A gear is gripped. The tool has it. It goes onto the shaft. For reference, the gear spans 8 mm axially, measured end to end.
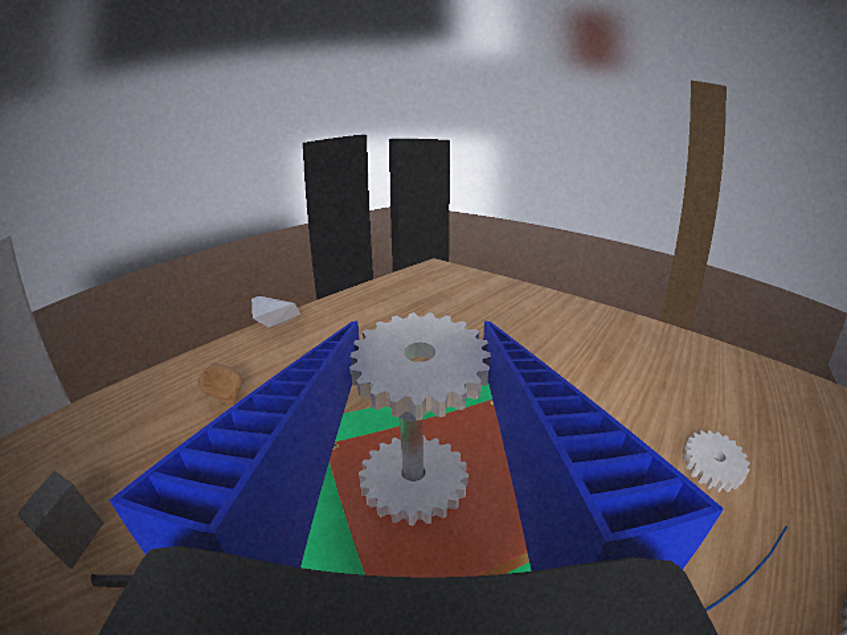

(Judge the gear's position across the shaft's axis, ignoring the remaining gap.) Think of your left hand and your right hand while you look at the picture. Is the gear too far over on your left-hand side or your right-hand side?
It's too far over on the right-hand side.
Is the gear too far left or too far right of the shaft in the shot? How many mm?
Right, 4.6 mm
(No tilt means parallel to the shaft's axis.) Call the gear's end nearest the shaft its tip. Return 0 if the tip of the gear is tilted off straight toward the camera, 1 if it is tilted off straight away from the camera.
1
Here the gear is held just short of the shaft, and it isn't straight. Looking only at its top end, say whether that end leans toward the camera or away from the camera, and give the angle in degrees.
Toward the camera, 8°
